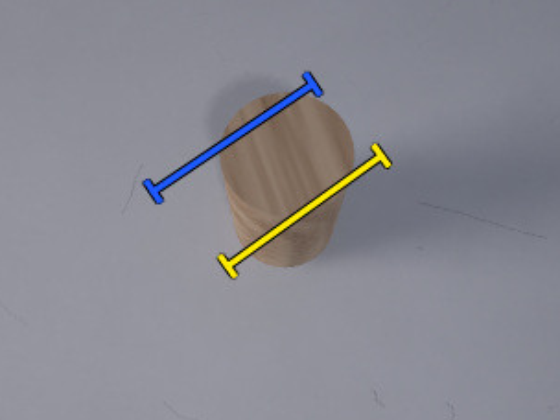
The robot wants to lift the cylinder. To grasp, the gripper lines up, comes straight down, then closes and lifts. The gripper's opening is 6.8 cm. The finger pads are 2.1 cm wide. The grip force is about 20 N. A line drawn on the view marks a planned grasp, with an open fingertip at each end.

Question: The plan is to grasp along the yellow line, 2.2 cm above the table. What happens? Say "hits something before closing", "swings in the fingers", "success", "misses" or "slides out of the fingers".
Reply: success
